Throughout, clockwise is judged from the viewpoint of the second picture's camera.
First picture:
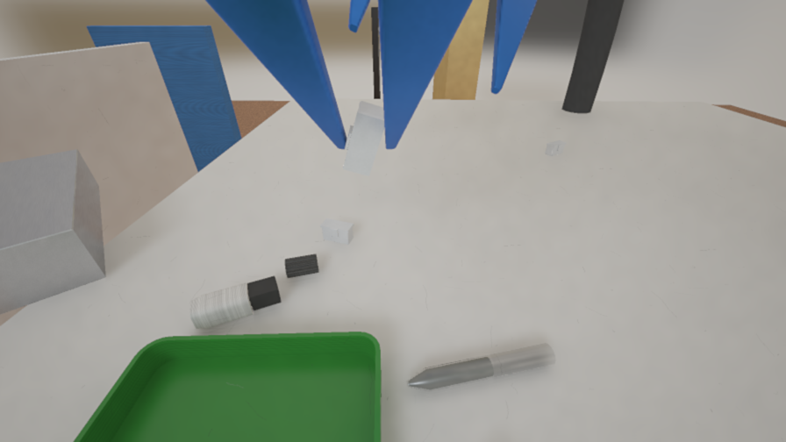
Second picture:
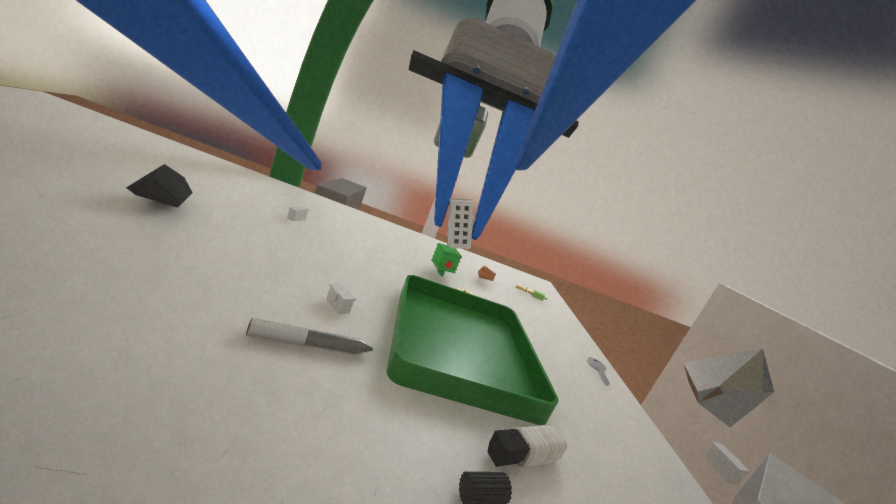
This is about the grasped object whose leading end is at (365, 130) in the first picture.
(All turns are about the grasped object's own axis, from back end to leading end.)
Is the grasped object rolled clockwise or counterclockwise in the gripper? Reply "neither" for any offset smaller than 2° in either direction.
counterclockwise
